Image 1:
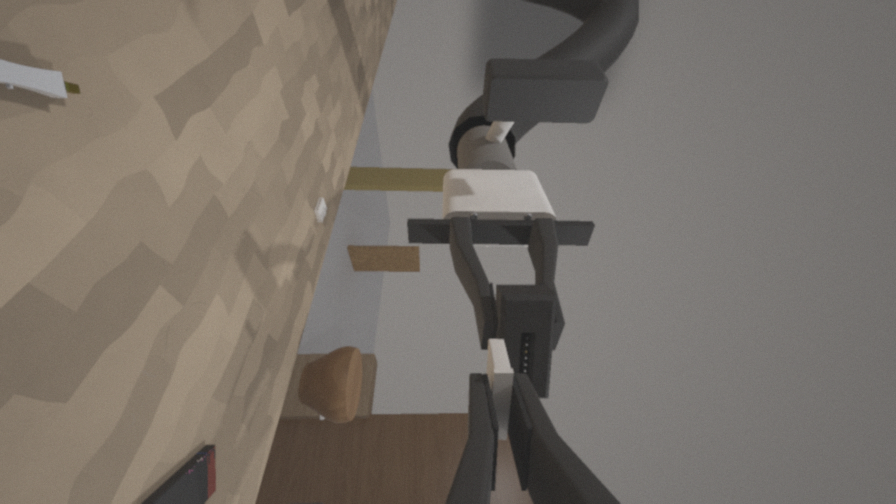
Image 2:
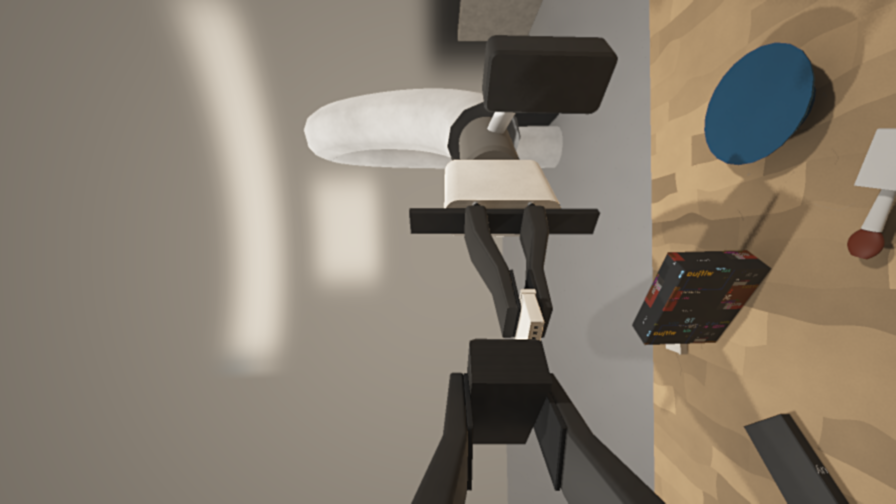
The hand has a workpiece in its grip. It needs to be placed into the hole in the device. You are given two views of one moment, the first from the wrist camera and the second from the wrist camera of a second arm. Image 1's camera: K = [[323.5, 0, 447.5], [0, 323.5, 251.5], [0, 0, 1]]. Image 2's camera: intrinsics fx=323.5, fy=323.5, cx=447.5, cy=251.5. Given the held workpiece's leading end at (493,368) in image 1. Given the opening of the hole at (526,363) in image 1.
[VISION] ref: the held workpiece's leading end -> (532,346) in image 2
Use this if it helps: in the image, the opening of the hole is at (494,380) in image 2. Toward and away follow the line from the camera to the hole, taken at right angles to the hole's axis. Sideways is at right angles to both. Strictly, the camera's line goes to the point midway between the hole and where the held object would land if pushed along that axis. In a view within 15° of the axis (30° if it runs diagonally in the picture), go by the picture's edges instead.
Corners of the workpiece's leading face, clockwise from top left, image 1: (488,338), (503,338), (498,396), (484,395)
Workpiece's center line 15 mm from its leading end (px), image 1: (499,398)
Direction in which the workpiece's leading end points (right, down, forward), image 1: [0.01, -0.35, 0.94]
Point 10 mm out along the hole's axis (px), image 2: (492,357)
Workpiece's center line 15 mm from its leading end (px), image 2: (525,320)
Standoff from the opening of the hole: 11.9 mm
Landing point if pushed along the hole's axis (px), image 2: (538,375)
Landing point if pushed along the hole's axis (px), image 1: (489,353)
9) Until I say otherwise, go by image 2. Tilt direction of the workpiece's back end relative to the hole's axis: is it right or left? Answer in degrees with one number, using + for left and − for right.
1
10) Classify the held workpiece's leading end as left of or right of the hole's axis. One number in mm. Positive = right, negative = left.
16.4
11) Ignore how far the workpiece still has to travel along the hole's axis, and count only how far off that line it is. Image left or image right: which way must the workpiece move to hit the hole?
Image left
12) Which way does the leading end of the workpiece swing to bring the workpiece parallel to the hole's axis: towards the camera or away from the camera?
Away
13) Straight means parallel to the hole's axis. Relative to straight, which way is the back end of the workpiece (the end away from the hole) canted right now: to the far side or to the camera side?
Far side
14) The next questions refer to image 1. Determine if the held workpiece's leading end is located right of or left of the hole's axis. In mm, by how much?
Left, 13.0 mm
